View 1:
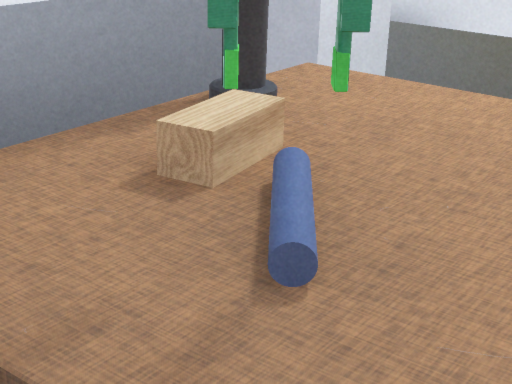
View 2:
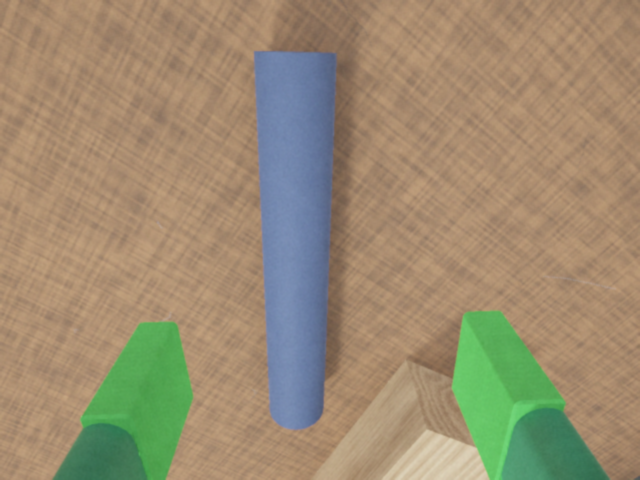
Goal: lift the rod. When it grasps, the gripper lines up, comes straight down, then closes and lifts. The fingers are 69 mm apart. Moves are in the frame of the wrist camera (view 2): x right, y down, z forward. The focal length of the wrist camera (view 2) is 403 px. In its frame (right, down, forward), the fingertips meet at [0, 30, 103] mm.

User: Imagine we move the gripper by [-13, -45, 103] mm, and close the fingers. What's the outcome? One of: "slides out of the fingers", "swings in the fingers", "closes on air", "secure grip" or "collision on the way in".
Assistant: secure grip

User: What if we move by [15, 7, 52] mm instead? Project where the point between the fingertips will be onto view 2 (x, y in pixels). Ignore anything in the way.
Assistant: [359, 337]

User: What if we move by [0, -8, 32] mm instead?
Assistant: [321, 304]
